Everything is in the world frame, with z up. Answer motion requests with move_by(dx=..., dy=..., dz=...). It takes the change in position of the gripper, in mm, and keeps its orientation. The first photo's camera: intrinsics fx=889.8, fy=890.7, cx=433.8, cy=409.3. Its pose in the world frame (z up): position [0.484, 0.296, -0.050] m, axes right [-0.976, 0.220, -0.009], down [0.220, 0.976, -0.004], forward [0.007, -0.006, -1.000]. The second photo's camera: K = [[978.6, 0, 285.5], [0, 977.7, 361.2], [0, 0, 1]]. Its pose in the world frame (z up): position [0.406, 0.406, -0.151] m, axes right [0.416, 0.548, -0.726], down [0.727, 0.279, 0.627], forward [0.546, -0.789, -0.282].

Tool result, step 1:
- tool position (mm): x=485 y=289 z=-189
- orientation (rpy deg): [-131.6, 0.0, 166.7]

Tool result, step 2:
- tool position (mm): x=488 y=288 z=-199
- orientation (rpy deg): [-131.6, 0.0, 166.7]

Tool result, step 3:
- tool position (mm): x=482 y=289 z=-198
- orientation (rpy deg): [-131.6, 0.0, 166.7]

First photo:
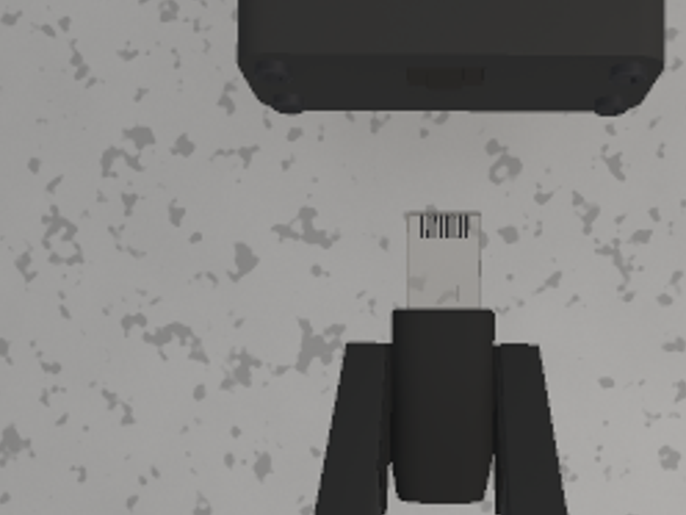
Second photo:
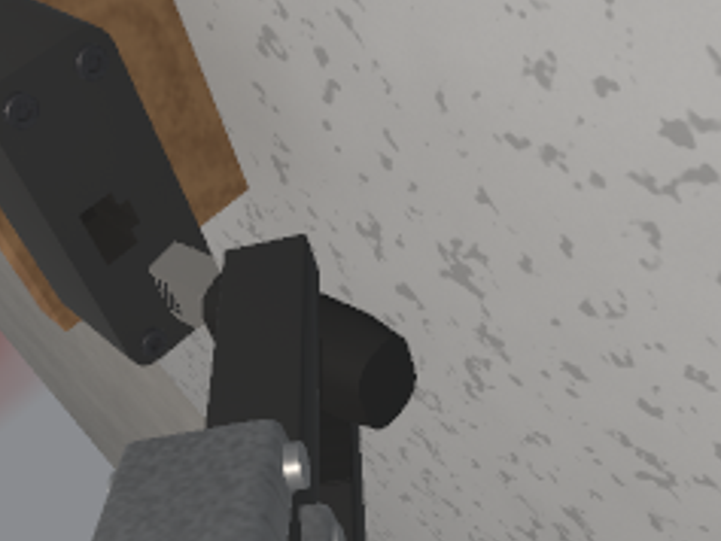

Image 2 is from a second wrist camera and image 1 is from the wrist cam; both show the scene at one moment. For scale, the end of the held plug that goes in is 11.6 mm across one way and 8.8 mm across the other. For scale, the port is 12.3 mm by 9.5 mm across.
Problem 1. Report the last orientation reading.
[-131.6, 0.0, 166.7]
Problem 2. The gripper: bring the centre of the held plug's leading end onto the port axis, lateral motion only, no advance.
move_by(dx=0, dy=0, dz=-1)
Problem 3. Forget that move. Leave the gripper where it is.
move_by(dx=0, dy=0, dz=0)
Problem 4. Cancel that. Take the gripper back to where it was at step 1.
move_by(dx=3, dy=0, dz=9)
